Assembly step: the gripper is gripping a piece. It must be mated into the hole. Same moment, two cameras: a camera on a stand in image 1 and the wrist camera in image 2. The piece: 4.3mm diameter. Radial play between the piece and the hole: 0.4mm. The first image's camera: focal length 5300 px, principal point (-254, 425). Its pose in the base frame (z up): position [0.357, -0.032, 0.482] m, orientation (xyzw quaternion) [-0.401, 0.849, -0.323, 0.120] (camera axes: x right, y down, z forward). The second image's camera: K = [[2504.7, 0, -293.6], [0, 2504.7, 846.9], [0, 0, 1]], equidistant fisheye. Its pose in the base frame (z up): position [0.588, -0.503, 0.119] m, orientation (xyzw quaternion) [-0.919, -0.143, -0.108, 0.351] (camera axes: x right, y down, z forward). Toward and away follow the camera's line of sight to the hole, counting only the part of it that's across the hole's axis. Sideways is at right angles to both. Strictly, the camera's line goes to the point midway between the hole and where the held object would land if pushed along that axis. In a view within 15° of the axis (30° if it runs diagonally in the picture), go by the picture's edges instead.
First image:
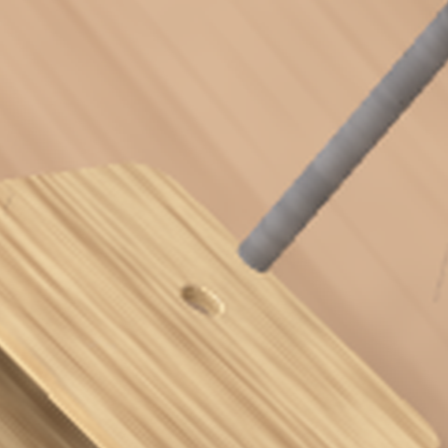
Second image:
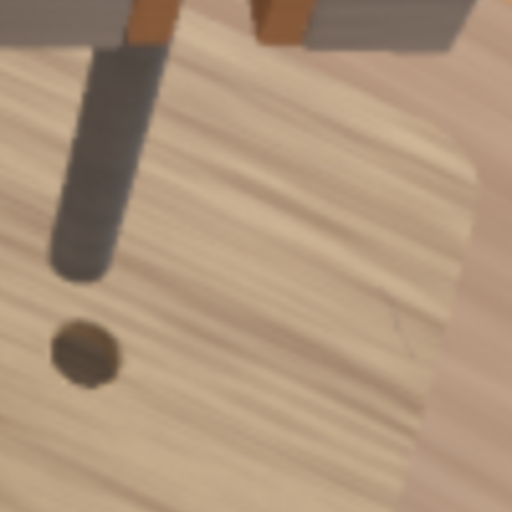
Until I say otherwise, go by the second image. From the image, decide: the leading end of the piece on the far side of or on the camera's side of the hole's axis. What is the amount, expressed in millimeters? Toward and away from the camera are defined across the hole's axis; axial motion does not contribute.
far side, 0.1 mm
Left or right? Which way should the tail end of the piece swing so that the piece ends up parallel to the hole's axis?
right
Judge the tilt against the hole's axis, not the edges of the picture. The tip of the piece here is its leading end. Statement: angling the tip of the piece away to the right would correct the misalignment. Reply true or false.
false
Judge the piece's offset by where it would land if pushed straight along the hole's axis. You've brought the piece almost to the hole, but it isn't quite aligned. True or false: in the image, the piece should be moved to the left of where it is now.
False
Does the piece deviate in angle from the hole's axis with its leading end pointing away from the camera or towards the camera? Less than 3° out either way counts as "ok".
away
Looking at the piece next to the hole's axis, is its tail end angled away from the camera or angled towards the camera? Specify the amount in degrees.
towards, 7°
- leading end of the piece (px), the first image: (252, 258)
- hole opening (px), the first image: (202, 300)
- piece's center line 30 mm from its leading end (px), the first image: (407, 78)
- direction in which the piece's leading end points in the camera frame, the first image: [-0.53, 0.66, 0.54]
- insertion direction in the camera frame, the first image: [-0.37, 0.76, 0.53]
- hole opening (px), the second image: (86, 353)
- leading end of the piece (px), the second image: (79, 256)
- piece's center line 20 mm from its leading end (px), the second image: (119, 95)
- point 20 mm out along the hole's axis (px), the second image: (182, 209)
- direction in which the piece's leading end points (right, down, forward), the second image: [0.01, 0.27, 0.96]
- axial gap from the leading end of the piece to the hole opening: 9.4 mm
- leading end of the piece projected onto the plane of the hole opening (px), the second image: (39, 321)
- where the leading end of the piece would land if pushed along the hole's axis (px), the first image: (218, 321)
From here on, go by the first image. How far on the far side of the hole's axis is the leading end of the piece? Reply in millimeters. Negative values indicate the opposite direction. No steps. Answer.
-2.7
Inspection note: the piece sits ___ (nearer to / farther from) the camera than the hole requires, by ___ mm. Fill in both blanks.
Nearer to, 2.7 mm
